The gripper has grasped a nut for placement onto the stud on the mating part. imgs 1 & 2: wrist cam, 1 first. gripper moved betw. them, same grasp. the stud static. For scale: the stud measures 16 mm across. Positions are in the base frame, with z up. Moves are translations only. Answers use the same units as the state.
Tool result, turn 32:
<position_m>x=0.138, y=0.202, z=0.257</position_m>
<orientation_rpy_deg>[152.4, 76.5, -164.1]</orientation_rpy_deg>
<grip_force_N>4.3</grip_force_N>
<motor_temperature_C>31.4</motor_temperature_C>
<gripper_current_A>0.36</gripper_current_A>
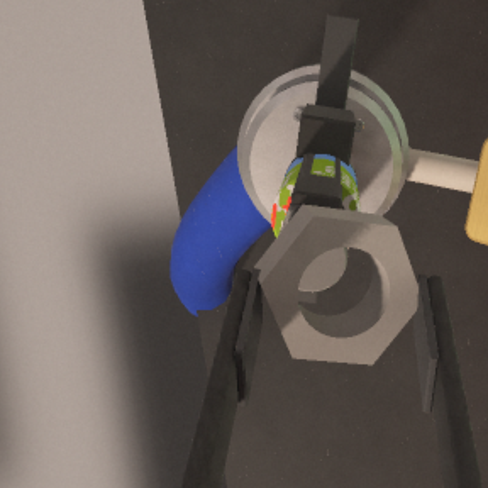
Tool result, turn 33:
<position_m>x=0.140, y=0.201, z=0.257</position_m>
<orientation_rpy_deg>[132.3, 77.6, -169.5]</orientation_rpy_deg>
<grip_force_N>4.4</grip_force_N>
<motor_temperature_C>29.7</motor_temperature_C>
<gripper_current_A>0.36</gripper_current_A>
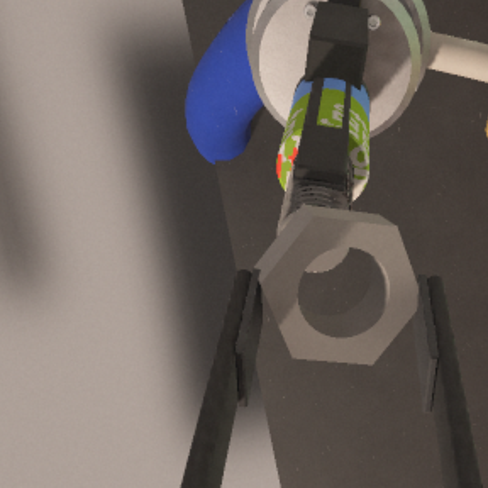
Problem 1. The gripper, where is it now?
x=0.140, y=0.201, z=0.257
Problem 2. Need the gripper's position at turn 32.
x=0.138, y=0.202, z=0.257
